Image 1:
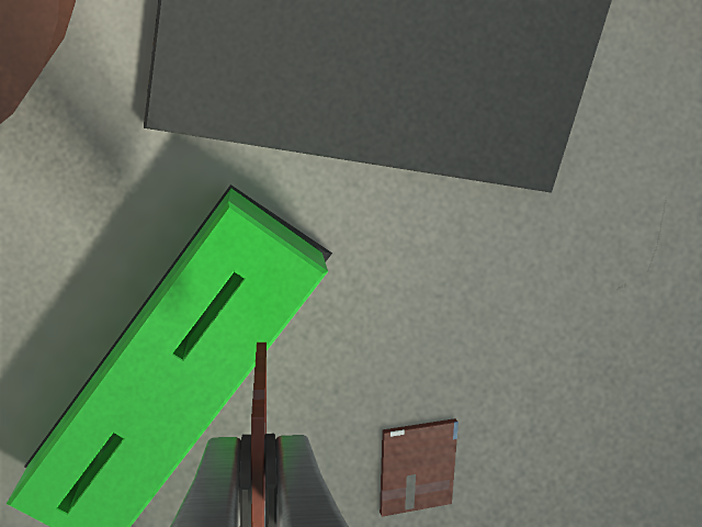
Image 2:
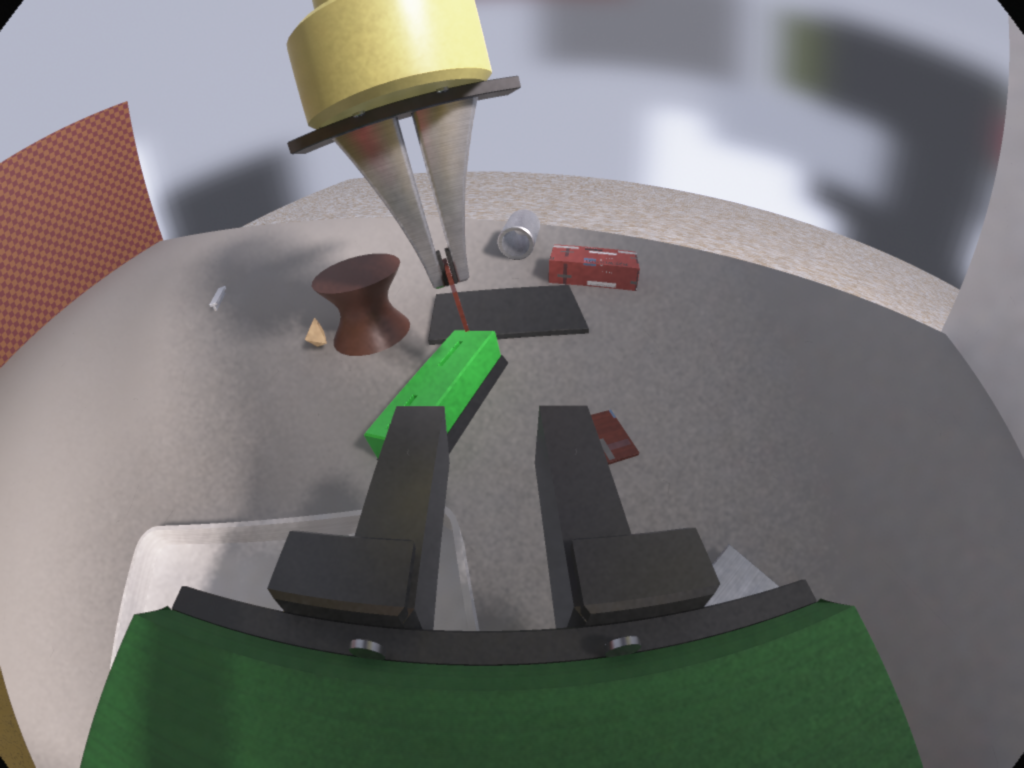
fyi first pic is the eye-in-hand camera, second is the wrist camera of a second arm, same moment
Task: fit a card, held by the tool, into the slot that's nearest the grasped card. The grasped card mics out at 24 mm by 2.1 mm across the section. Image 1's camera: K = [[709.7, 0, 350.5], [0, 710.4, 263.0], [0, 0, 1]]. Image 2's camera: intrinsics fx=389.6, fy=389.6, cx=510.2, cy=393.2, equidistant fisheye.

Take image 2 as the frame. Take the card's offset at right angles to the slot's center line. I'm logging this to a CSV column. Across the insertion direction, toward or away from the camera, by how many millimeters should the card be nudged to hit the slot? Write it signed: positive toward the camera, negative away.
-10.3
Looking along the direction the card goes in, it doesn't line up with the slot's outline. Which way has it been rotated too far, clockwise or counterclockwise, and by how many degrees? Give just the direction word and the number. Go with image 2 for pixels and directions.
counterclockwise 36
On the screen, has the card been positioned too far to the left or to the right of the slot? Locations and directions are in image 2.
It has been positioned too far to the right.
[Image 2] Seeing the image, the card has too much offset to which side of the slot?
The right
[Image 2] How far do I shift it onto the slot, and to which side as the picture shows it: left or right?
12.0 mm to the left
